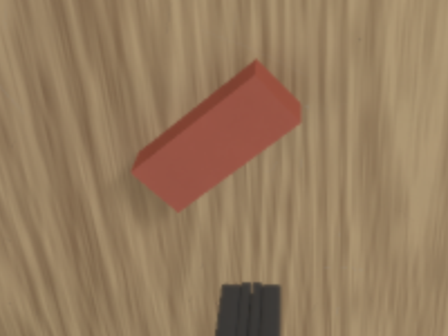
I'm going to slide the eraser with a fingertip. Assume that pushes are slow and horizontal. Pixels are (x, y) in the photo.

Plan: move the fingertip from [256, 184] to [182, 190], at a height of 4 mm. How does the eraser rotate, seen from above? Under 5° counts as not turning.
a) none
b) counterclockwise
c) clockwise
c
